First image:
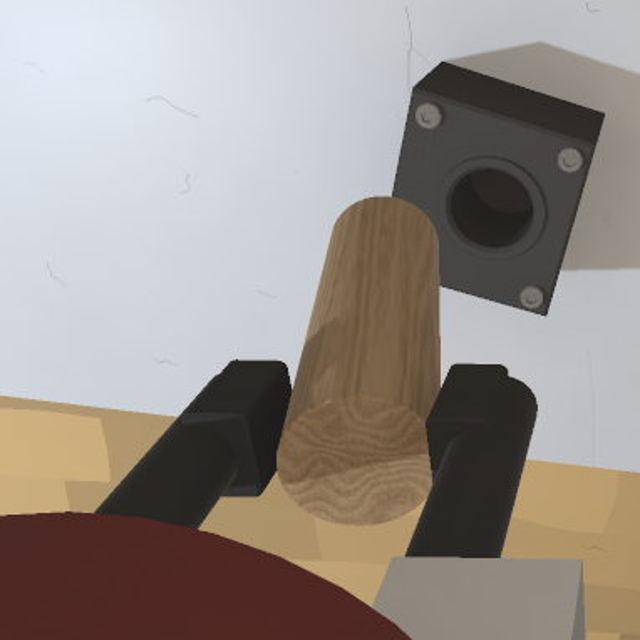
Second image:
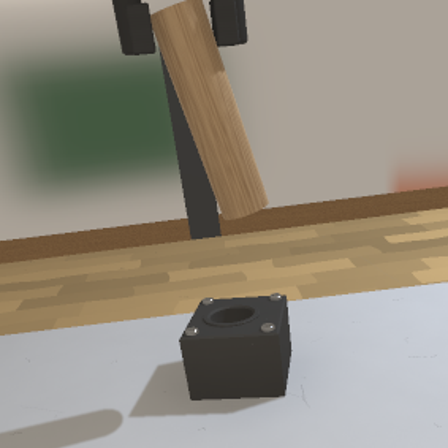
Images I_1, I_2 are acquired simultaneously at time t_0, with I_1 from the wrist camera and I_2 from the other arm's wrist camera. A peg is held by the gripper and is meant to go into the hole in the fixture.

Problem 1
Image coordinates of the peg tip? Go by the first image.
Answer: (385, 245)

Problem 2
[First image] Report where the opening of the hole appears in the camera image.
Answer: (491, 210)

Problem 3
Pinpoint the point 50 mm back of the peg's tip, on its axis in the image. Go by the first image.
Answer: (373, 355)

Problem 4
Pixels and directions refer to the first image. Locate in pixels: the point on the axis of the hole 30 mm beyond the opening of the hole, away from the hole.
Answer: (469, 252)

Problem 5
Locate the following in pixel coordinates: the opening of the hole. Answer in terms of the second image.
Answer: (231, 313)

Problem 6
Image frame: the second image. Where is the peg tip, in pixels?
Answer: (246, 210)

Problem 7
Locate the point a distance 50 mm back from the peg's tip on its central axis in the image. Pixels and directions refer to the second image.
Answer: (205, 94)

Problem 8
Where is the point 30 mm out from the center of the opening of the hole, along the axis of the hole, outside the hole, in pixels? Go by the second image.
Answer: (223, 256)

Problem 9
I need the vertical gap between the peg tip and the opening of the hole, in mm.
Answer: 53 mm

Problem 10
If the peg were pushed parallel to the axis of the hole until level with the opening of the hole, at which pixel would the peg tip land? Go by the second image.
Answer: (258, 316)

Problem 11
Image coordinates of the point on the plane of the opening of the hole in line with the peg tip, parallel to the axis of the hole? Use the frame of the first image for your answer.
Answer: (440, 171)

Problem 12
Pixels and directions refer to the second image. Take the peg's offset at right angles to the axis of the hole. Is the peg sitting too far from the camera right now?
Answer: No

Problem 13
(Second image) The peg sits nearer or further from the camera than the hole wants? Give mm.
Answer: Nearer, 9 mm.

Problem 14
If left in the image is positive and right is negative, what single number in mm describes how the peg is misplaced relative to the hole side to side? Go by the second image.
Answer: -14 mm

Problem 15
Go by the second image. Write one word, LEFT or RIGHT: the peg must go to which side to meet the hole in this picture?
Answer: LEFT

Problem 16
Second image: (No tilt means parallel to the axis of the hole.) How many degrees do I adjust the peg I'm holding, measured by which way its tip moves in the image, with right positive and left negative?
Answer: -13°

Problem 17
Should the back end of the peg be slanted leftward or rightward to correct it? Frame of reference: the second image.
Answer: It should be slanted rightward.

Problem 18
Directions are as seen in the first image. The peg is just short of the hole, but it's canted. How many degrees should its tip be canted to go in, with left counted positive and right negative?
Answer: -13°

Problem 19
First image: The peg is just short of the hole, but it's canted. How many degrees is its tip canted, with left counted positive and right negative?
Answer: +13°
